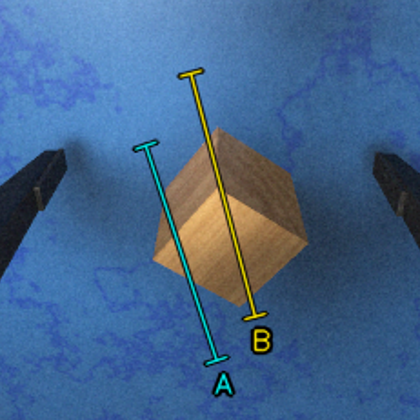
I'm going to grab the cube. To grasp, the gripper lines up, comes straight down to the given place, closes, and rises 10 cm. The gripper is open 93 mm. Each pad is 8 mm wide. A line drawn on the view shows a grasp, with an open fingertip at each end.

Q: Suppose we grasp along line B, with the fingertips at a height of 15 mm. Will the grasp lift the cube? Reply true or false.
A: true
